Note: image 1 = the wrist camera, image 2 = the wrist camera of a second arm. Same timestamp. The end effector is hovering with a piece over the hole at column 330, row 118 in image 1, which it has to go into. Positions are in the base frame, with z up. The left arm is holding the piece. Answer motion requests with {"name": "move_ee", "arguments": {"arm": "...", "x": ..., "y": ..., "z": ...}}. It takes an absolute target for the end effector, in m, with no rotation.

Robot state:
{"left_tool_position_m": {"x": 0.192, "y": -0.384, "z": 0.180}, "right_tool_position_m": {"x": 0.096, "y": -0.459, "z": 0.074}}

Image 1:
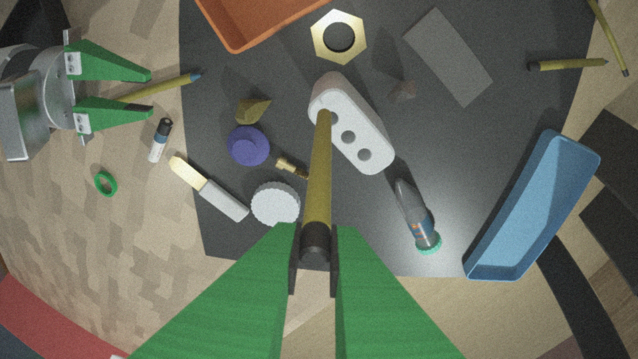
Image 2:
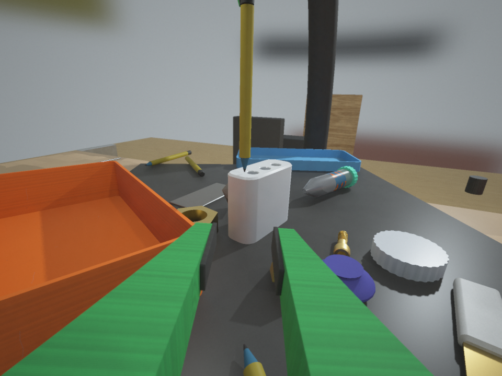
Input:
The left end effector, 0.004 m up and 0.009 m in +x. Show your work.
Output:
Now at {"x": 0.192, "y": -0.384, "z": 0.180}
Move by {"x": 0.009, "y": 0.000, "z": 0.004}
x: 0.192 + 0.009 = 0.201
y: -0.384 + 0.000 = -0.384
z: 0.180 + 0.004 = 0.184
Final answer: {"name": "move_ee", "arguments": {"arm": "left", "x": 0.201, "y": -0.384, "z": 0.184}}
